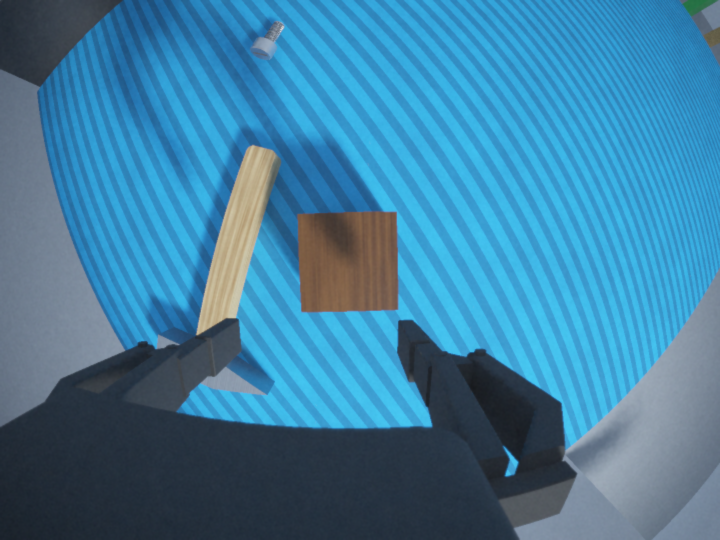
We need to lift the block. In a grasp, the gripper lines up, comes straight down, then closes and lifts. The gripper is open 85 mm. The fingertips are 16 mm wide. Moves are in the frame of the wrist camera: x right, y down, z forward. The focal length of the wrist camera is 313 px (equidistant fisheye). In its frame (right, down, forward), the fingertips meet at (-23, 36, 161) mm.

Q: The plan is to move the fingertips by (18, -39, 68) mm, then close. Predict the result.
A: It's held firmly, and lifts cleanly.

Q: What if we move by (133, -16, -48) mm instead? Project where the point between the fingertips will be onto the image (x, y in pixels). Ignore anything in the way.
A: (600, 313)

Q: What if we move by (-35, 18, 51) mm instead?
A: (278, 345)
